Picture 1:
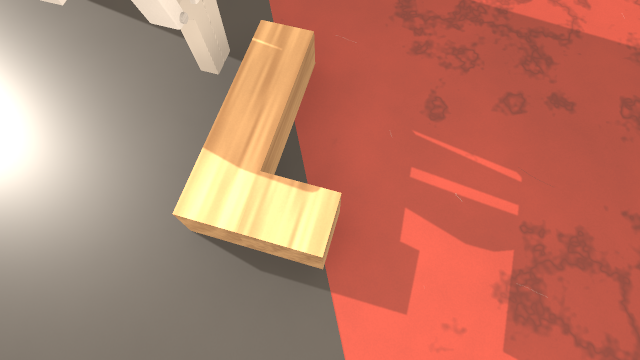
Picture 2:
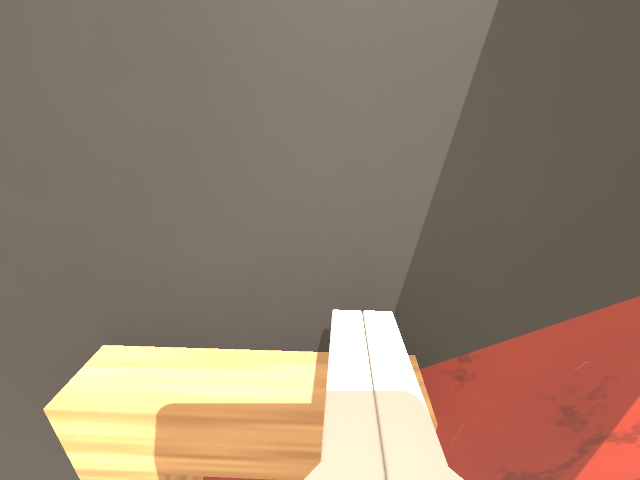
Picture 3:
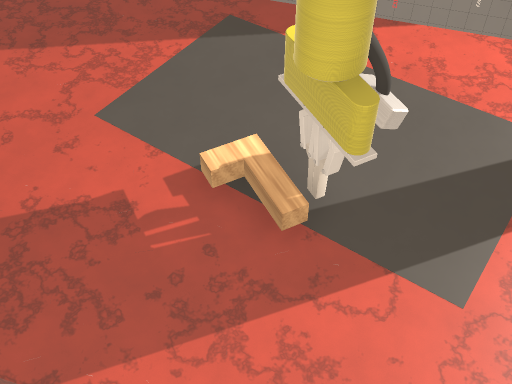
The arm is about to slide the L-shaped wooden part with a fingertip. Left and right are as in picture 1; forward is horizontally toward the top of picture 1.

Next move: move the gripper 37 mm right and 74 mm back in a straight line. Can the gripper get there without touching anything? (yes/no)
no
